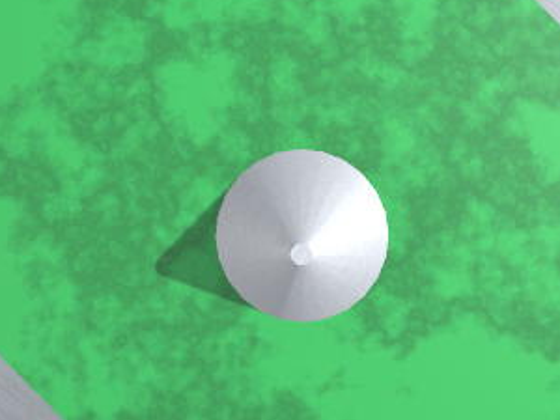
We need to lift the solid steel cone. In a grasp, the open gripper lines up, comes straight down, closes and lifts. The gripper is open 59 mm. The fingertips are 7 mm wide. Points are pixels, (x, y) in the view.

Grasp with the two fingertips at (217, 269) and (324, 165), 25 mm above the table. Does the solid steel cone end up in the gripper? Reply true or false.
false
